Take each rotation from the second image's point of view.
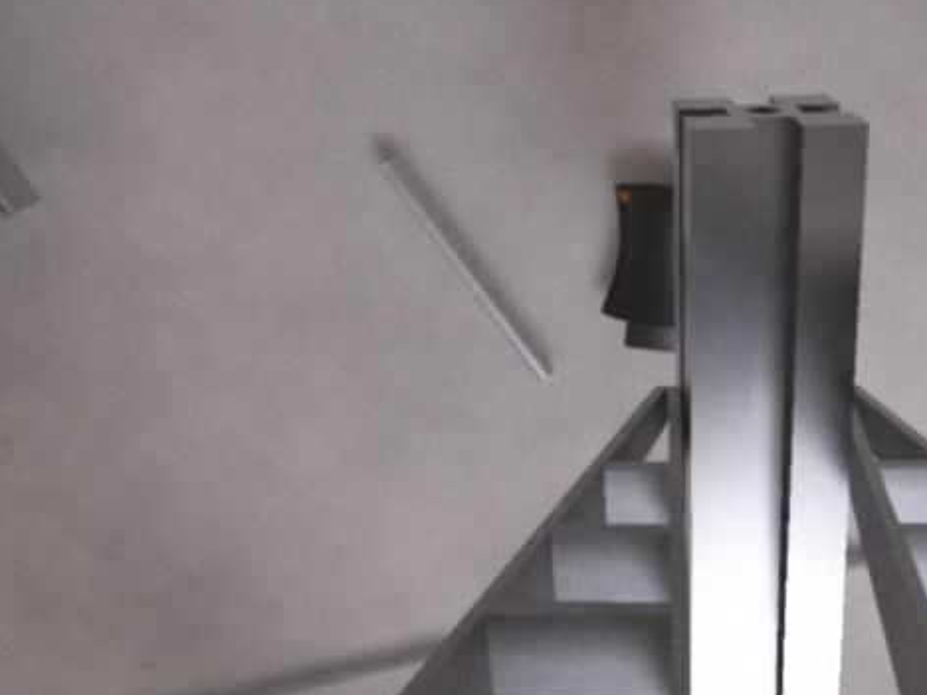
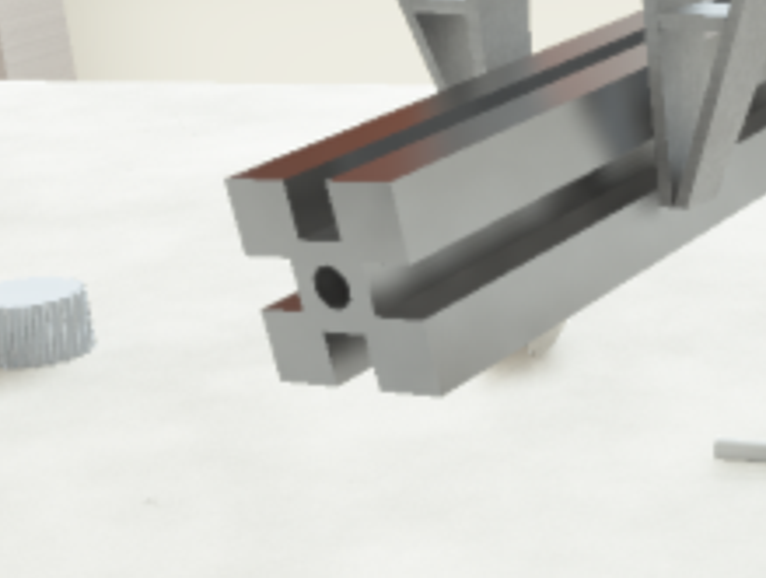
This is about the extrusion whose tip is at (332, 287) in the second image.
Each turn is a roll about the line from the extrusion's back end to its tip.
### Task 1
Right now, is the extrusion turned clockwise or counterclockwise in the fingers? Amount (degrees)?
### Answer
4.8 degrees counterclockwise
